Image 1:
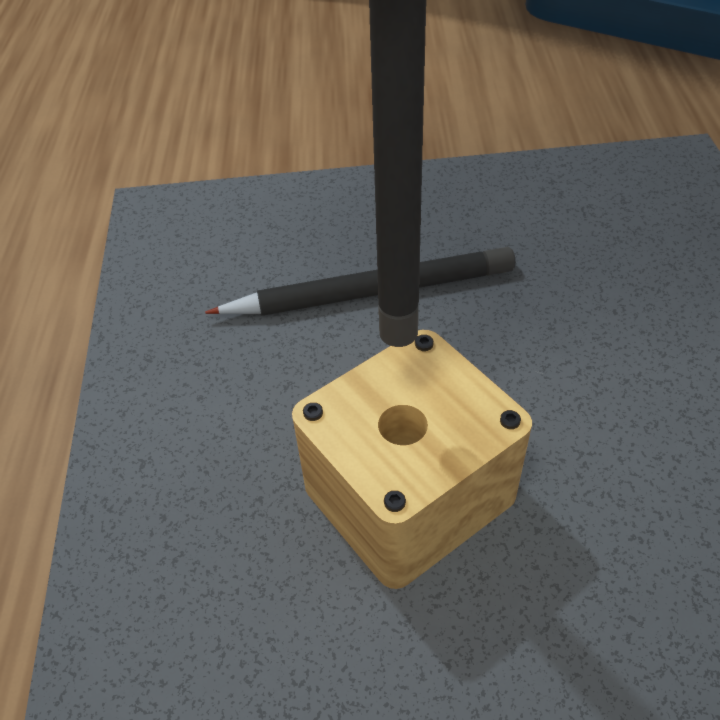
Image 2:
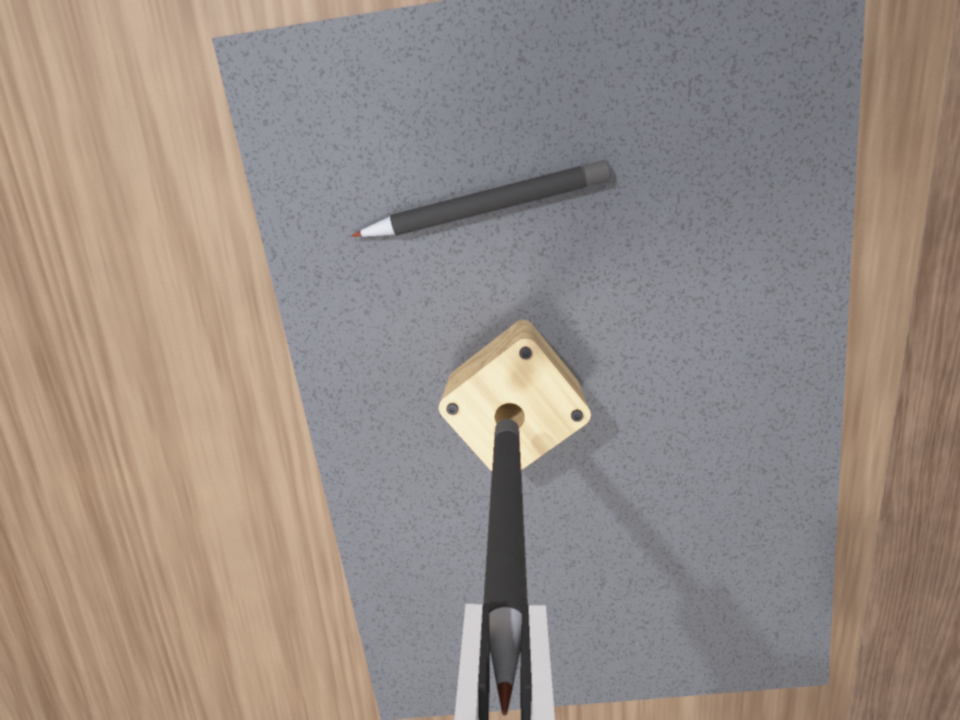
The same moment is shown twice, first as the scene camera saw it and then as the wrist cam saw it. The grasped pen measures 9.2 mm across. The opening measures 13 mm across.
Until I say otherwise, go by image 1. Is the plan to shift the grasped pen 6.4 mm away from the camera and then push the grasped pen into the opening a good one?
No. That move goes the wrong way. Move the grasped pen 6.4 mm toward the camera. Then push it straight in.
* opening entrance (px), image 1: (402, 424)
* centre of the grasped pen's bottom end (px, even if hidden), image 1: (398, 335)
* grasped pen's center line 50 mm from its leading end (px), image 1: (398, 158)
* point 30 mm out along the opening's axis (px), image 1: (403, 348)
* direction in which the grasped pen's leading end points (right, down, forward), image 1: [0.04, 0.65, 0.76]
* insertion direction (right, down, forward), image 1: [0.04, 0.65, 0.76]
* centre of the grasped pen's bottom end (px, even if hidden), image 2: (507, 429)
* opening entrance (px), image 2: (509, 417)
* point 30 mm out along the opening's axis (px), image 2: (509, 448)
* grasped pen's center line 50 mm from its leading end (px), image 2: (506, 502)
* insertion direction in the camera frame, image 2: [0.02, -0.29, 0.96]
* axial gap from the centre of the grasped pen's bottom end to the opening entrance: 27.5 mm
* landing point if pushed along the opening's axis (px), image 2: (507, 402)
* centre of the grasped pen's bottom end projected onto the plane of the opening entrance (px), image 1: (398, 405)
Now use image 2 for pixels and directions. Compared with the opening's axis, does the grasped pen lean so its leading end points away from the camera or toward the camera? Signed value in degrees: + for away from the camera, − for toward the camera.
0
